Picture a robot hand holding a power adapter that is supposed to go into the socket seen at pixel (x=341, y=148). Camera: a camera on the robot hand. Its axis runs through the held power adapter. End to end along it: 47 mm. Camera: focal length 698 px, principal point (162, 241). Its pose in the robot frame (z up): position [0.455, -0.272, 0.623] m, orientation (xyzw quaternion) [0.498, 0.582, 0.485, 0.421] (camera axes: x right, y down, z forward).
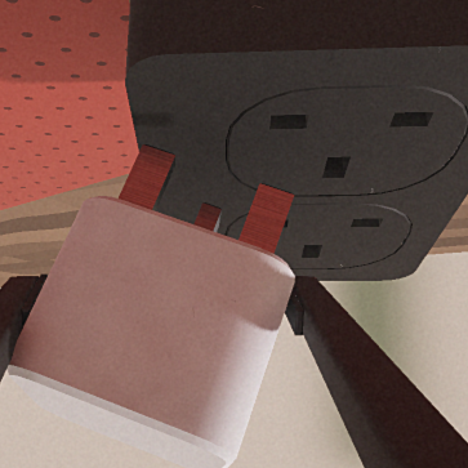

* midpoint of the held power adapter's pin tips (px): (214, 195)
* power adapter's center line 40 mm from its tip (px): (136, 391)
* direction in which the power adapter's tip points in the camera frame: [0.36, -0.86, 0.36]
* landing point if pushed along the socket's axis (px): (213, 149)
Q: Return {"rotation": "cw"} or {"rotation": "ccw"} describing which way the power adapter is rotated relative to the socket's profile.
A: {"rotation": "cw"}
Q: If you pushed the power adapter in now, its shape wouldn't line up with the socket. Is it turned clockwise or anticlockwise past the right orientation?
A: It's turned clockwise past it.
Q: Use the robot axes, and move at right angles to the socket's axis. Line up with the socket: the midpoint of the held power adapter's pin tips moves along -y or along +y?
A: +y
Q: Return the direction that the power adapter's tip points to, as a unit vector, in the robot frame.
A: [0.15, 0.38, -0.91]
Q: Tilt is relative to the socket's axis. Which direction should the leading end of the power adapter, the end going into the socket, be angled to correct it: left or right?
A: left
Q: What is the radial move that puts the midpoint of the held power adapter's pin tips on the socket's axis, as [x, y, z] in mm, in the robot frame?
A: [-5.2, 24.3, 0.1]
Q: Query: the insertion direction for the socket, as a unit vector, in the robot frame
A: [0.24, 0.06, -0.97]
